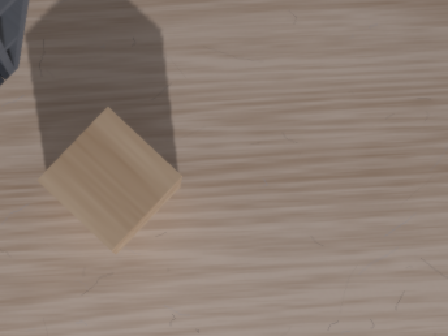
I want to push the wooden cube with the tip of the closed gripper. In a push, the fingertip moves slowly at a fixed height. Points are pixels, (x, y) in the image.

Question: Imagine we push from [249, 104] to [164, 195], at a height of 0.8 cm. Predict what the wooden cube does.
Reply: It slides, and turns clockwise by about 30° (seen from above).
